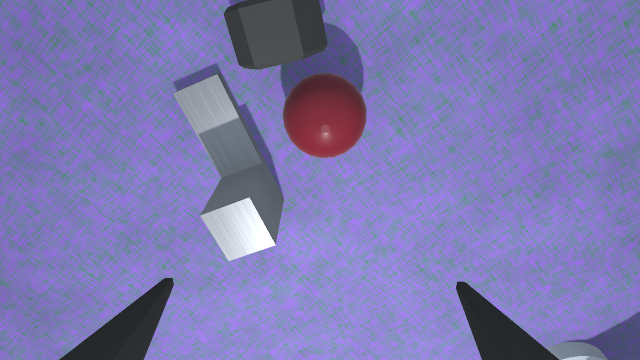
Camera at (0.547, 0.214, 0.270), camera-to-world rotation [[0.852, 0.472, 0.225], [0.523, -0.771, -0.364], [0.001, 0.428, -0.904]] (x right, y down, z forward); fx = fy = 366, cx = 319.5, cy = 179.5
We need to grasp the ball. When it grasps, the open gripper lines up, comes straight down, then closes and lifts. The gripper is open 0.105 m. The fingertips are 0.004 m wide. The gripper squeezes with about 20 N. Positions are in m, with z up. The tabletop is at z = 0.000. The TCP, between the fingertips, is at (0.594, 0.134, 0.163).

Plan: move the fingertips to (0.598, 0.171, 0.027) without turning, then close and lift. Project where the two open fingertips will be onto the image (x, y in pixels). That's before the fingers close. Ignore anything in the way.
(272, 109) and (427, 111)

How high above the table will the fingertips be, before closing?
0.027 m

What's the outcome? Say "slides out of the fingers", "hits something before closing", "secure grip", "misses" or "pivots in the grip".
secure grip

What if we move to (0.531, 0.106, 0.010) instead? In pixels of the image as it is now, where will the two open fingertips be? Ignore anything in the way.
(153, 130) and (295, 132)

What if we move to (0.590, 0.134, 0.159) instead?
(166, 269) and (443, 273)

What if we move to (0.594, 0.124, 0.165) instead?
(161, 302) and (441, 305)

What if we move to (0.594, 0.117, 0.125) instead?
(188, 251) and (406, 254)

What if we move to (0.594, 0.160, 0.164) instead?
(201, 231) and (505, 235)

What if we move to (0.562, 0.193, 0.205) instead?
(50, 152) and (601, 160)

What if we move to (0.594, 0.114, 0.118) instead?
(190, 246) and (400, 249)

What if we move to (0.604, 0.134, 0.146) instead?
(211, 262) and (460, 265)
